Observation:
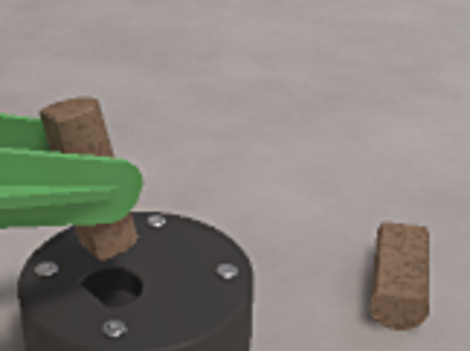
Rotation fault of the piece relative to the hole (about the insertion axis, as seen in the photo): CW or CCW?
CW
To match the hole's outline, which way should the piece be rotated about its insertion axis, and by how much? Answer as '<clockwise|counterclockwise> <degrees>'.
counterclockwise 11
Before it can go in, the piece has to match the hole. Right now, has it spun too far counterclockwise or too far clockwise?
clockwise
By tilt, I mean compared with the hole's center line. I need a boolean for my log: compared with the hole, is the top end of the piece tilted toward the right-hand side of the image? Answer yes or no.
no
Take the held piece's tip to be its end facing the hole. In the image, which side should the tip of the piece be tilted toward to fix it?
Left
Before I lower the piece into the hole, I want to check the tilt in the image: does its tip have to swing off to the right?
No
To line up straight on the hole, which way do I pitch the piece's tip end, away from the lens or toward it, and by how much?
Away from the lens, 10°
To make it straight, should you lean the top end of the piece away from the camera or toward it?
toward
